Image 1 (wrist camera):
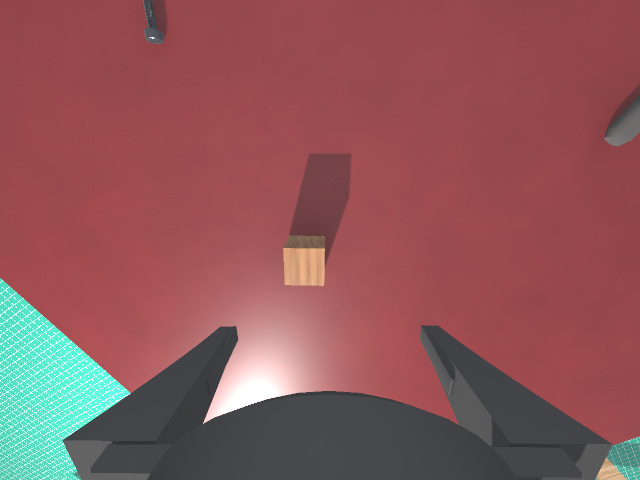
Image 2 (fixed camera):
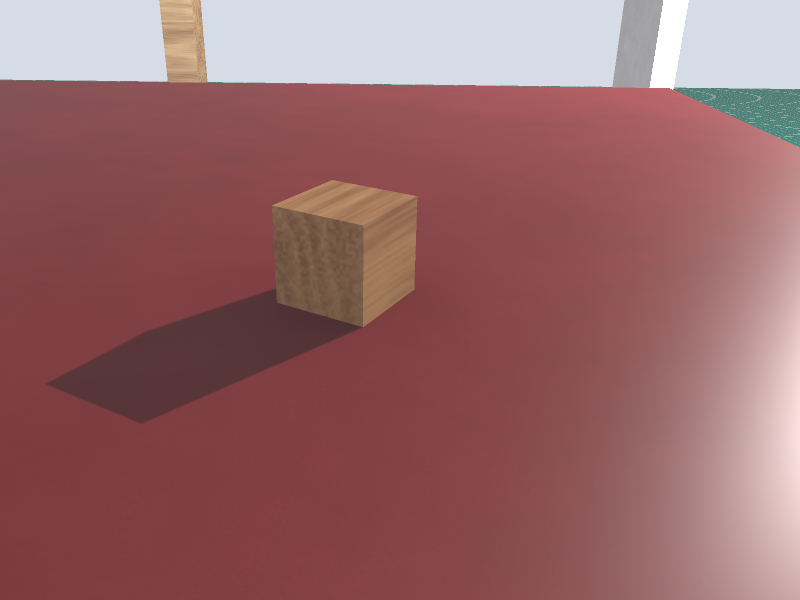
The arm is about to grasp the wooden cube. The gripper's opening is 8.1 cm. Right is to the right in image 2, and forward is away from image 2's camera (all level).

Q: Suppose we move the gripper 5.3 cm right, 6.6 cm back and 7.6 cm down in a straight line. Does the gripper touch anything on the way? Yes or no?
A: No
